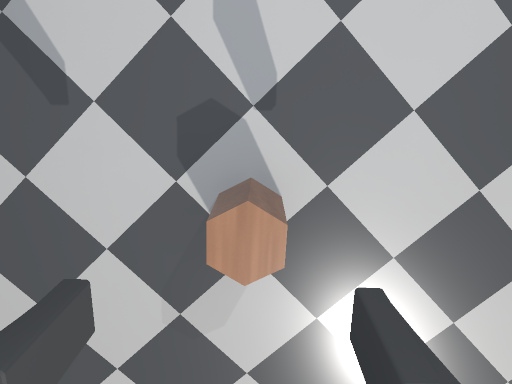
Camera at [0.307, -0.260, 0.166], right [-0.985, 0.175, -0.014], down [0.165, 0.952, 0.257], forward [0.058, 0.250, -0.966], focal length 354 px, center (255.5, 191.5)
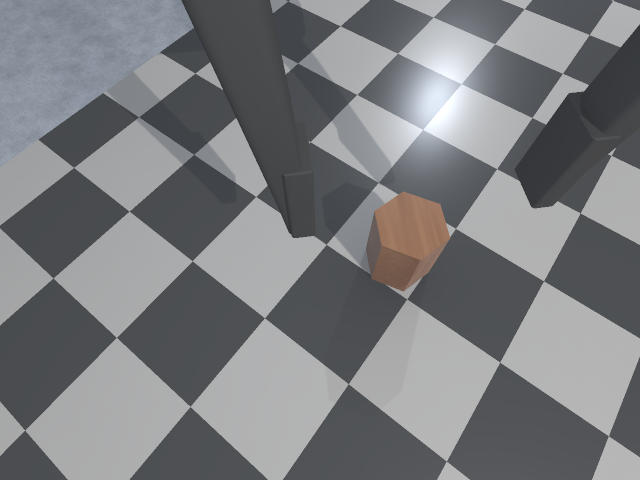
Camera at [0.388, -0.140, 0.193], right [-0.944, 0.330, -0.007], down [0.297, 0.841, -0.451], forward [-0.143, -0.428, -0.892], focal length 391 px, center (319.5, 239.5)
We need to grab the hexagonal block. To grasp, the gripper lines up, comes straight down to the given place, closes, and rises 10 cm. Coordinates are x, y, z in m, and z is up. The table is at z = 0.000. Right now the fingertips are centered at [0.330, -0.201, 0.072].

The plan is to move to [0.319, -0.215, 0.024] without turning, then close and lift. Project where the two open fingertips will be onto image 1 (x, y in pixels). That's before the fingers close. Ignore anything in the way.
[159, 208] and [343, 213]

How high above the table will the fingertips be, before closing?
0.024 m

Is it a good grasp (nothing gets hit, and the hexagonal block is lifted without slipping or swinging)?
Yes.
